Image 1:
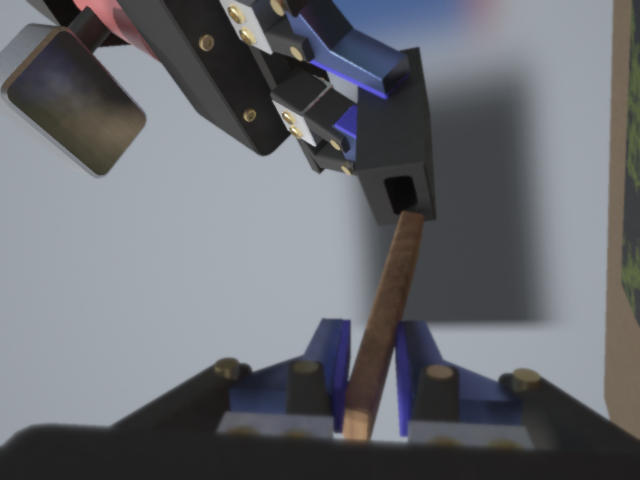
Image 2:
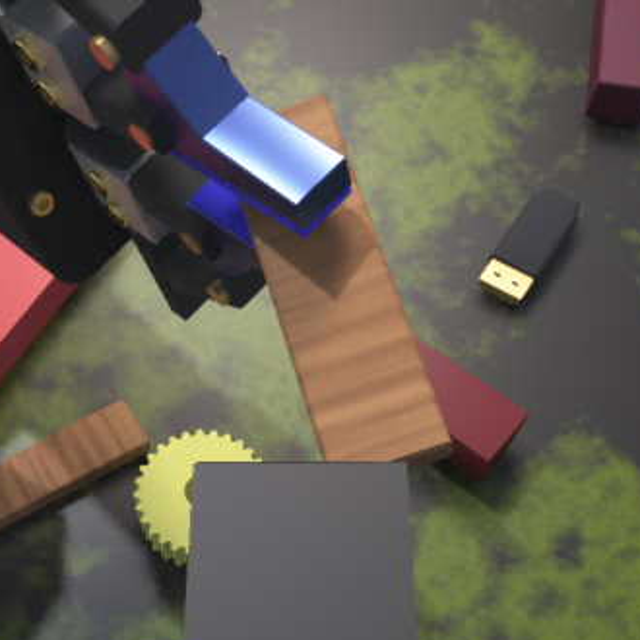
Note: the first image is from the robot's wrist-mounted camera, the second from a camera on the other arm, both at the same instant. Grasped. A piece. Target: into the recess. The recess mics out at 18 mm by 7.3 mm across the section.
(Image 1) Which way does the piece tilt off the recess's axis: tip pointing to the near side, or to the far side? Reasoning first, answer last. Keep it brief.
If it were straight, the piece would be seen about 60° from end-on
It's seen about 46° from end-on
Its tail end leans 60 - 46 = 14° to the near side, so its tip points to the far side
Answer: Far side
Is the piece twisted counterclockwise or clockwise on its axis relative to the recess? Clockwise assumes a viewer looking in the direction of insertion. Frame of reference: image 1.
Clockwise
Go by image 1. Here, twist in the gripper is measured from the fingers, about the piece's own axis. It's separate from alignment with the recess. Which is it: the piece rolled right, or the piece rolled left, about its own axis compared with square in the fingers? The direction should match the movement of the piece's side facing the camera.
Right
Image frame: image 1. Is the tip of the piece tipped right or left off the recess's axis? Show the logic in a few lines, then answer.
Tip at (410, 232)
50 mm back along its center line: (364, 394)
If it were straight, that would be at (416, 420)
The difference has a component of 49.4 px left
At about 4.51 px/mm, that's 49.4 / 4.51 = 11.0 mm
Its tail end leans asin(11.0 / 50) = 13° that way, so its tip points right
Answer: Right
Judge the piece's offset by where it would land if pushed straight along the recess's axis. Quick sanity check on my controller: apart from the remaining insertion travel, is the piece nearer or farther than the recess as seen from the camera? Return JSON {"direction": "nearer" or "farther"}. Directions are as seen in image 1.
{"direction": "farther"}
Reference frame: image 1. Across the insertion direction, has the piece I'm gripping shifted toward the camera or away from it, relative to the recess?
It has shifted away from the camera.
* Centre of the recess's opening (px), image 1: (402, 196)
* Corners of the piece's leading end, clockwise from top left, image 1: (404, 210), (422, 214), (417, 253), (400, 249)
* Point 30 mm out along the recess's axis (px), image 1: (404, 304)
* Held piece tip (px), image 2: (393, 470)
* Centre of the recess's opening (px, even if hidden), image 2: (294, 492)
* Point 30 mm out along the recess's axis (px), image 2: (294, 310)
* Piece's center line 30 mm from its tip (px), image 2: (328, 279)
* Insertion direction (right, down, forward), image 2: [-0.03, 0.89, -0.46]
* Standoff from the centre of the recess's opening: 3.4 mm
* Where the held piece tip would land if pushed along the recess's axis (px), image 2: (394, 493)
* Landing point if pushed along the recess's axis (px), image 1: (410, 222)
